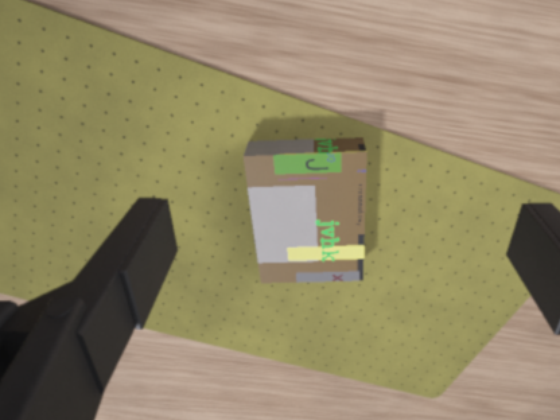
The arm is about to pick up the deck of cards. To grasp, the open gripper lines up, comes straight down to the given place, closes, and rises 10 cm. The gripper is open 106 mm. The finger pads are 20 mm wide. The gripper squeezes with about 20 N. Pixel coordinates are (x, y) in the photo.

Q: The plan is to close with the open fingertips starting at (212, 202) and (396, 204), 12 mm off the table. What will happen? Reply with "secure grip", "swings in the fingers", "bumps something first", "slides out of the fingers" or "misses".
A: secure grip
